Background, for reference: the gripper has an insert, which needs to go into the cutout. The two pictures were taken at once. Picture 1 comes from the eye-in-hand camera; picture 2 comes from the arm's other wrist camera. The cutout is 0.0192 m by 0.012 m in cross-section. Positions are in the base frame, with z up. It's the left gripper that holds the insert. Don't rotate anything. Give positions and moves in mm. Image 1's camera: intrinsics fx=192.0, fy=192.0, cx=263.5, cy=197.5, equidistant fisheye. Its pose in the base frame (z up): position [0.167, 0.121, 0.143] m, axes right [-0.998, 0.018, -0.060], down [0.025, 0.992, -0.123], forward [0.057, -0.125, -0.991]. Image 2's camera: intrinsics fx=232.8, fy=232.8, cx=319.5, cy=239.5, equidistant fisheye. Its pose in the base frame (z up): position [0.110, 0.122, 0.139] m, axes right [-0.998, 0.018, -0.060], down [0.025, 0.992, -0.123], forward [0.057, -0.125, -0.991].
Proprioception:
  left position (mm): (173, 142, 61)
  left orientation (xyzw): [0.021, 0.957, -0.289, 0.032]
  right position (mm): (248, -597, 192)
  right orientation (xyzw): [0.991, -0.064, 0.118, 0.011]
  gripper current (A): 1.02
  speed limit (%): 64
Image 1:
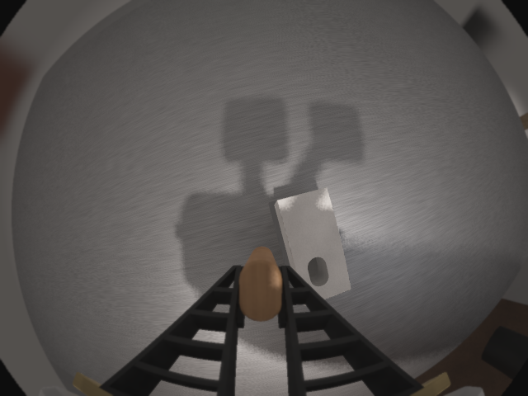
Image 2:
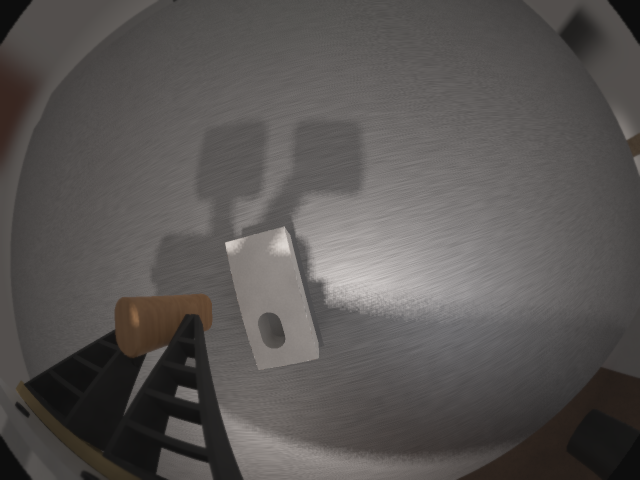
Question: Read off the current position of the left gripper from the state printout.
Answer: (173, 142, 61)
